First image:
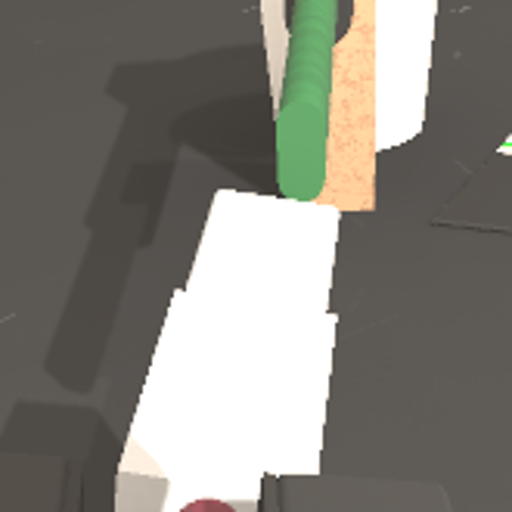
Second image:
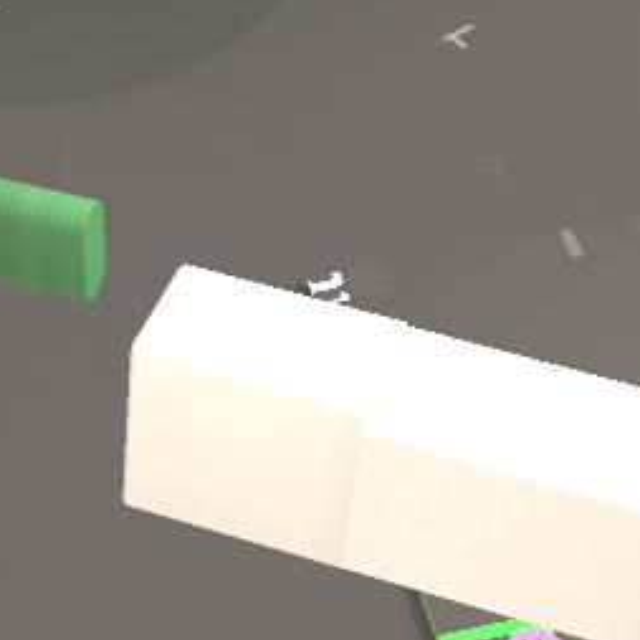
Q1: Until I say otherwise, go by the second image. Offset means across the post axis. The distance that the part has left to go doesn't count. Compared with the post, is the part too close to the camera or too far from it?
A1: Too far
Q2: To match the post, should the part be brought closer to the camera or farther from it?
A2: Closer
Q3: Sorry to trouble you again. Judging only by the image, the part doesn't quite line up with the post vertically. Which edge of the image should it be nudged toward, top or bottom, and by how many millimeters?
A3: Top, 8 mm
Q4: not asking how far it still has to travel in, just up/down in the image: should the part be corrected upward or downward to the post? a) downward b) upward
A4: b
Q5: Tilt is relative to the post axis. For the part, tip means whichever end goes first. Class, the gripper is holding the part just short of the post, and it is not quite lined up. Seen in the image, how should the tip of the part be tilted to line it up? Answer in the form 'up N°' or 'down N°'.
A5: down 2°
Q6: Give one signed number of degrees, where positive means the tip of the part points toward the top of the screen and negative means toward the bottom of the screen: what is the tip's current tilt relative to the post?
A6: 2
